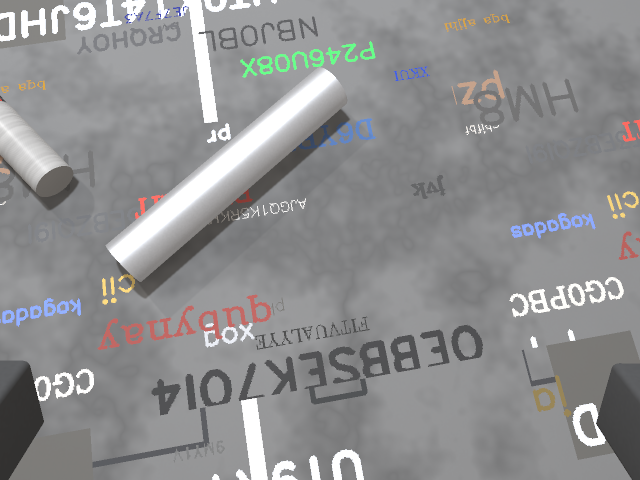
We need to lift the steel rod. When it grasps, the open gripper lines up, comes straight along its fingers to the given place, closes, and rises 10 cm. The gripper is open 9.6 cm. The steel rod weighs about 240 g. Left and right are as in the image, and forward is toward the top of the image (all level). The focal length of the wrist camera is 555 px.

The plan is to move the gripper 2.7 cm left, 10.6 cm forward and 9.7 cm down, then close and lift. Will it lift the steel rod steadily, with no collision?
No

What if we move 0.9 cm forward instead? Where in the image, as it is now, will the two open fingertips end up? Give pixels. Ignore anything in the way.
(45, 339) and (595, 342)

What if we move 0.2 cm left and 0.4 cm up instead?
(16, 392) and (601, 394)

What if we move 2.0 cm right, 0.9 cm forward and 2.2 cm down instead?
(188, 348) and (639, 350)
